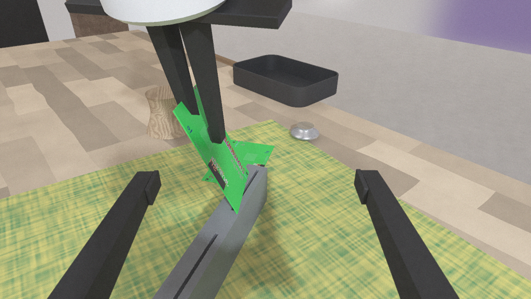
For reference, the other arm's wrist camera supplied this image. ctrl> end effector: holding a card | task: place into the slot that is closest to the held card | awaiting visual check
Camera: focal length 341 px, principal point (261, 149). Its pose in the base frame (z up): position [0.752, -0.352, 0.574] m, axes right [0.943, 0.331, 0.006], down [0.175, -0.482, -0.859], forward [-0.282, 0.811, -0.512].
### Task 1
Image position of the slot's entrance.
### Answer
(245, 188)
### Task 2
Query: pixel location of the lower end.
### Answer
(243, 191)
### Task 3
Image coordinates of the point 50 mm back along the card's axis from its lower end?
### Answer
(212, 138)
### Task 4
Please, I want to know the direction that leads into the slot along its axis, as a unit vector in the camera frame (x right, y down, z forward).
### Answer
[-0.01, 0.86, 0.51]
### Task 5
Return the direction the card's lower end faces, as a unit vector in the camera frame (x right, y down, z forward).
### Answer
[0.43, 0.81, 0.41]
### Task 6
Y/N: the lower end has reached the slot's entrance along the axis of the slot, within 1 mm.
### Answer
yes
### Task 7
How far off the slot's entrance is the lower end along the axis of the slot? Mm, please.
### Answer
0.7 mm
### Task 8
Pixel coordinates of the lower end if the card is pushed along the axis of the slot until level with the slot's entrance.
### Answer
(243, 192)
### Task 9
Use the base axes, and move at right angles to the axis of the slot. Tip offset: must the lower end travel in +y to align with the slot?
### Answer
yes
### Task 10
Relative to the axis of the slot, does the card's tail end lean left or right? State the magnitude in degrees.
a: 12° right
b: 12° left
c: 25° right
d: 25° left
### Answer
d
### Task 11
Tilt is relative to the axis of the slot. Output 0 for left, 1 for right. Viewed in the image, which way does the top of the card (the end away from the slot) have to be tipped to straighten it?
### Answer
1
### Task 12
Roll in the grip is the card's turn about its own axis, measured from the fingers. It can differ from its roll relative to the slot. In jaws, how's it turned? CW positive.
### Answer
-14°
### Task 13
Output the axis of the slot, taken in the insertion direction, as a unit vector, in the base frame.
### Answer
[0.00, 0.00, -1.00]
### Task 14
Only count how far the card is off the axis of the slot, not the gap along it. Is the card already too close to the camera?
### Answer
Yes
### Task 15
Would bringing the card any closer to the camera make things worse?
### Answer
Yes
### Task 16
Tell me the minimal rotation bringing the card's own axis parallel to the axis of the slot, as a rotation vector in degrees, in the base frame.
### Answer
[-5, 25, 0]
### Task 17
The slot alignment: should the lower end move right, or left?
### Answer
right
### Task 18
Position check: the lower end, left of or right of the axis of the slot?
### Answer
left
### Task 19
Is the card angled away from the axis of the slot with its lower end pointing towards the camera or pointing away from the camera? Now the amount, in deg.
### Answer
towards, 6°
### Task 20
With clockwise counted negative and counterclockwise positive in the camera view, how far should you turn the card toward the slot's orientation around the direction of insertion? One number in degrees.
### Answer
-13°
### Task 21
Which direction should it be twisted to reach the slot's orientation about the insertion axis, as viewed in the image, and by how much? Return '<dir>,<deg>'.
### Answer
clockwise,13
